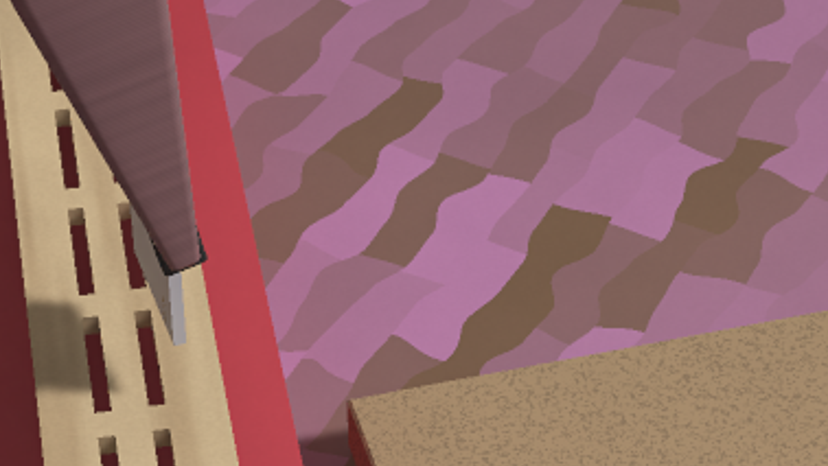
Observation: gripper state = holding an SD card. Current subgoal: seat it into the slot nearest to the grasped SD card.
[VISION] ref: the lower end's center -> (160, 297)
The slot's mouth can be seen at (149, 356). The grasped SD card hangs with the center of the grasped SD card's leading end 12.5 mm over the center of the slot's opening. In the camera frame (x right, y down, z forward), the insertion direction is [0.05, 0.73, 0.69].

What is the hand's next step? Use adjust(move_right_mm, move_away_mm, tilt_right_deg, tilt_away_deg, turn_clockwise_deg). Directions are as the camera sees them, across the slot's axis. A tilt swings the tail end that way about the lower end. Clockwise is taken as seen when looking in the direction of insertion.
adjust(-2.7, 0.0, -1, 4, 9)
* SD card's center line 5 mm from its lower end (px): (158, 274)
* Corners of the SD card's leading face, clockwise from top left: (134, 251), (146, 249), (186, 344), (173, 347)
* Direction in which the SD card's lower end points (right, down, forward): [0.03, 0.68, 0.73]
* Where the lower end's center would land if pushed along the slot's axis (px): (165, 355)
